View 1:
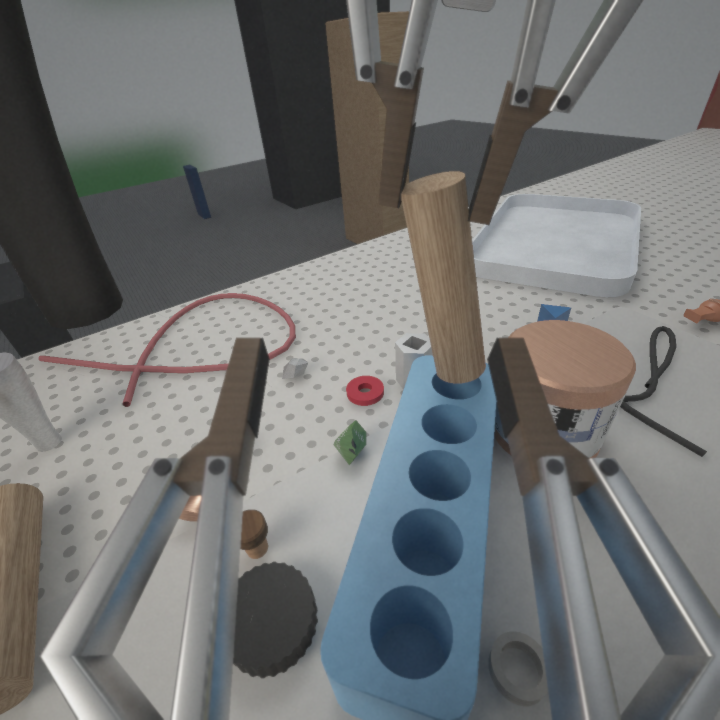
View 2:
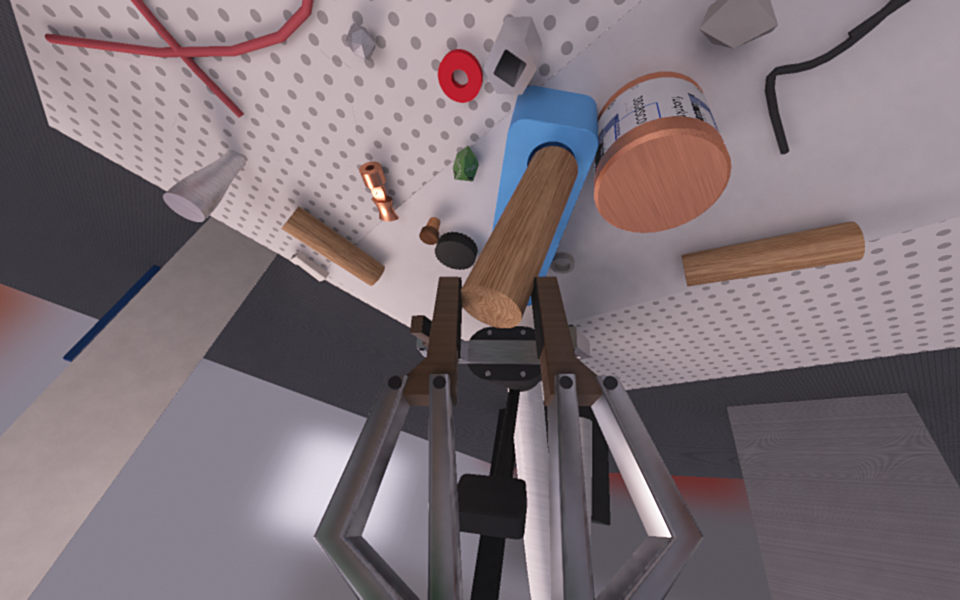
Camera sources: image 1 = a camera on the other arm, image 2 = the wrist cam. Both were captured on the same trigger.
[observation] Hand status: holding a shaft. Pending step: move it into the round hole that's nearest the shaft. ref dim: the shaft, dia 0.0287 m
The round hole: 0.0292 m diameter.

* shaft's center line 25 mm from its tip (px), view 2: (541, 195)
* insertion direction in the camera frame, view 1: [0.07, 0.78, 0.62]
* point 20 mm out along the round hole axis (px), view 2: (548, 184)
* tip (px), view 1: (460, 367)
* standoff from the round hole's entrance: 9.7 mm
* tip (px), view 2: (553, 169)

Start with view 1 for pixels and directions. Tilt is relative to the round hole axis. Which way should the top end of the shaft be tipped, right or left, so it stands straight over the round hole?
It should be tipped right.

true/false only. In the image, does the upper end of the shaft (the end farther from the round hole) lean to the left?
true
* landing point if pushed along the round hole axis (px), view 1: (459, 379)
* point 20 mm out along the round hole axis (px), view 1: (459, 356)
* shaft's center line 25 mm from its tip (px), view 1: (455, 332)
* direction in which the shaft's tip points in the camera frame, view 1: [0.27, 0.78, 0.57]
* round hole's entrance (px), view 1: (456, 382)
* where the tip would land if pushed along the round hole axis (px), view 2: (554, 160)

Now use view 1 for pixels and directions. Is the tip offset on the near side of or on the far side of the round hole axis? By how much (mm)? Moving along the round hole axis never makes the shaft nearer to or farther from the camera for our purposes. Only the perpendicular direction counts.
2.9 mm to the far side

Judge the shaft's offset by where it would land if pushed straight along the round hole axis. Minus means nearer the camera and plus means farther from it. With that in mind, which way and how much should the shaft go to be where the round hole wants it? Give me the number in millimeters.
-2.9 mm
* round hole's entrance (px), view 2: (550, 164)

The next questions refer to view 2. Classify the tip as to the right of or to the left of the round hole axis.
right

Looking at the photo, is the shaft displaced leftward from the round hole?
No
